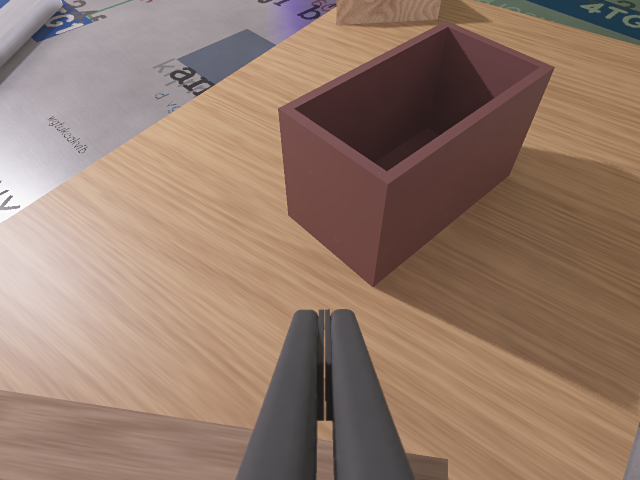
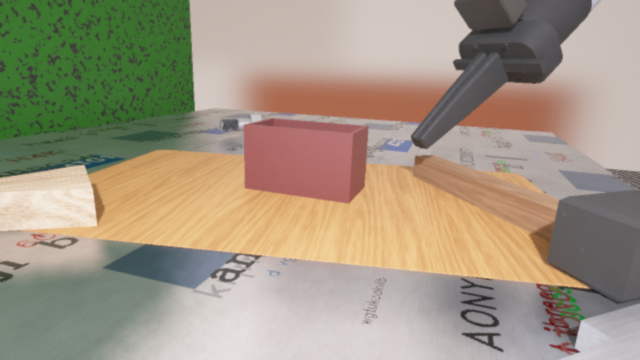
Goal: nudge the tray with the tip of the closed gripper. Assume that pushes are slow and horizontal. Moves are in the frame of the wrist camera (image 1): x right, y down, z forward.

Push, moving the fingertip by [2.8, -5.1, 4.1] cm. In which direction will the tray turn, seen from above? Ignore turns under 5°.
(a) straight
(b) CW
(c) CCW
a
